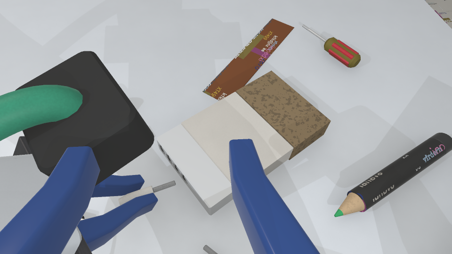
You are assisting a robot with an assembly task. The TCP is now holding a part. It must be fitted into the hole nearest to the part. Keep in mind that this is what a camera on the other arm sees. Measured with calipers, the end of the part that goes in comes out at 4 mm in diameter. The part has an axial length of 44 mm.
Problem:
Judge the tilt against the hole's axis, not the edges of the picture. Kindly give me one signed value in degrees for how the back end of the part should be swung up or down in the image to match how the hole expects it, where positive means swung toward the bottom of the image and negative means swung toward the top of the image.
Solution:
+14°
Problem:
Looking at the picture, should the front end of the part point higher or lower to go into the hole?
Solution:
higher
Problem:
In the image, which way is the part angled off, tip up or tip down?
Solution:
Tip down
